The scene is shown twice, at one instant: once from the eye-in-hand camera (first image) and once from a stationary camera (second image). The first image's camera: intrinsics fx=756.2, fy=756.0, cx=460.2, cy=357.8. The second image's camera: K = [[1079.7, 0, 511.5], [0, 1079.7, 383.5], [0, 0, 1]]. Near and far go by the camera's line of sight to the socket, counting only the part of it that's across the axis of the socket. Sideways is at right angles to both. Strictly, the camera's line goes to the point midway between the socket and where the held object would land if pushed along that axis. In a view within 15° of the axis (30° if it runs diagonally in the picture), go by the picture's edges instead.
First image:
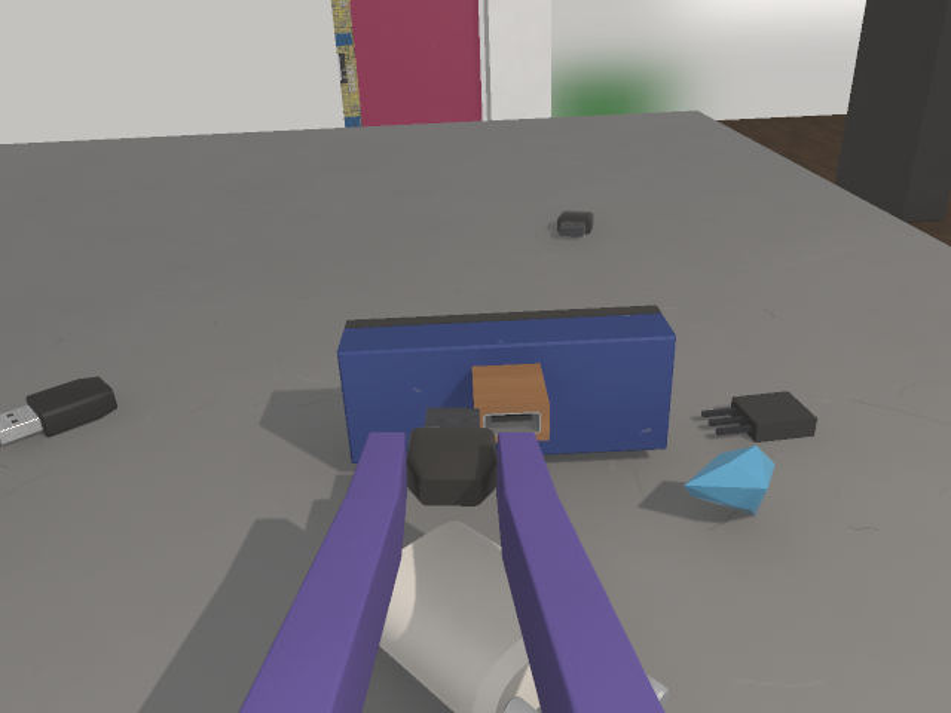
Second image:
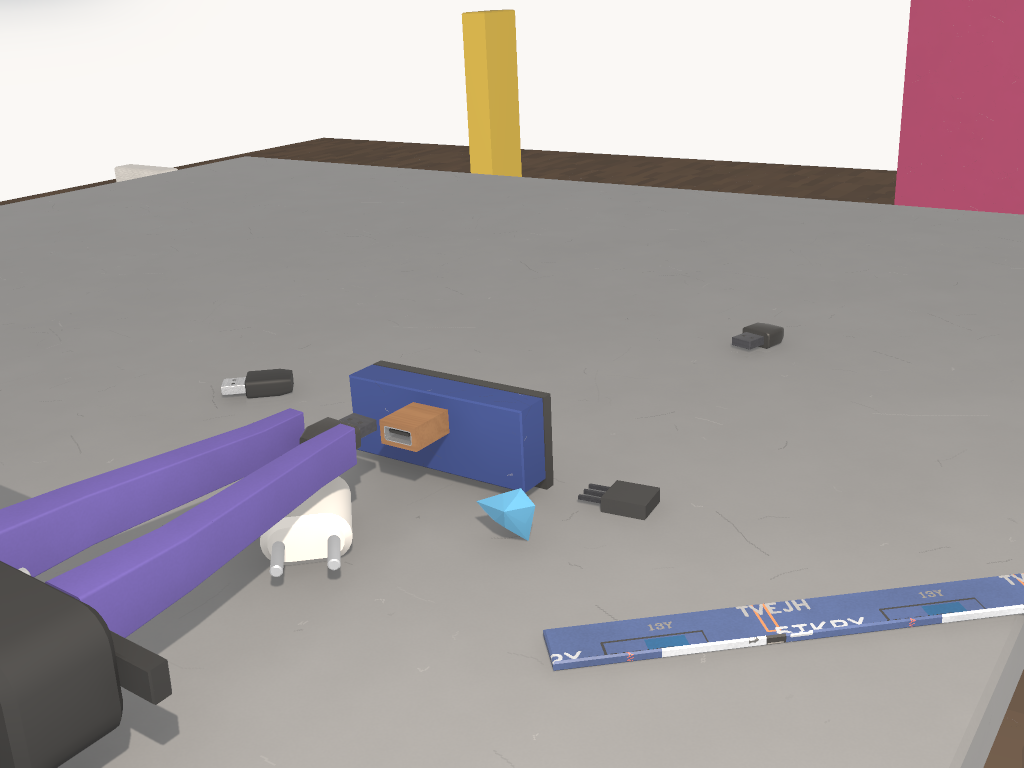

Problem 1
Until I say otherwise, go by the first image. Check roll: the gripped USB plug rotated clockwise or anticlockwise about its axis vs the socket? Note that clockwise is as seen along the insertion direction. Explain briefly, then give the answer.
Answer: Across its tip, its midline runs from [426, 415] to [479, 416]
Matched to the socket, that would run from [426, 417] to [479, 415]
So it's rolled about 3° clockwise
=> Clockwise

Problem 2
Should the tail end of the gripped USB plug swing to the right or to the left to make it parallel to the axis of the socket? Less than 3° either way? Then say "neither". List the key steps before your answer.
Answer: Tip at [453, 416]
20 mm back along its center line: [451, 466]
If it were straight, that would be at [453, 466]
The difference has a component of 1.6 px to the left
At about 4.91 px/mm, that's 1.6 / 4.91 = 0.3 mm
Its tail end leans asin(0.3 / 20) = 1° that way, so its tip points to the right
=> neither

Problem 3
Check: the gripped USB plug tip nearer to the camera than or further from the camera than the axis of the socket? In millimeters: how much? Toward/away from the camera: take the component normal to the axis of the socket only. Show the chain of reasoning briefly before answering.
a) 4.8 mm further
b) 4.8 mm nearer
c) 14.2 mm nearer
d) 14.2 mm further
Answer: The first image: tip at [453, 416], socket at [512, 423]
The second image: tip at [365, 421], socket at [397, 435]
Let g be the gap along the axis, d the offset away from the first image's camera, and s the offset to the right in the first image
s ≈ -13.4 mm
In the first image it looks -3.5 mm out along the axis: 0.52 g + 0.85 d + 0.06 s = -3.5
In the second image it looks -11.0 mm across the axis (down is positive): 0.86 d + 0.51 s = -11.0
Solving: g = 2.7 mm, d = -4.8 mm
=> b

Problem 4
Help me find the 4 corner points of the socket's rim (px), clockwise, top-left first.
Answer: [484, 415], [539, 413], [539, 432], [485, 434]

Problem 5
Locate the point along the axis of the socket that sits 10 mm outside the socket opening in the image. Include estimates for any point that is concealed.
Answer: [515, 447]

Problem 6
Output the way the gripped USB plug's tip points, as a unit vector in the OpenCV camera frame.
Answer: [0.01, -0.44, 0.90]

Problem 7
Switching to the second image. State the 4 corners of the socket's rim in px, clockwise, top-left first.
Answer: [384, 426], [410, 432], [411, 445], [385, 438]

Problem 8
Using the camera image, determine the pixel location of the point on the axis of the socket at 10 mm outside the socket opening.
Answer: [380, 445]

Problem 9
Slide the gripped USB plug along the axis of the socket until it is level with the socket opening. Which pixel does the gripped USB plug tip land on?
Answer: [369, 418]

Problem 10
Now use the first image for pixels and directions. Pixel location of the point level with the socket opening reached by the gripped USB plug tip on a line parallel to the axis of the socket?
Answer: [453, 410]
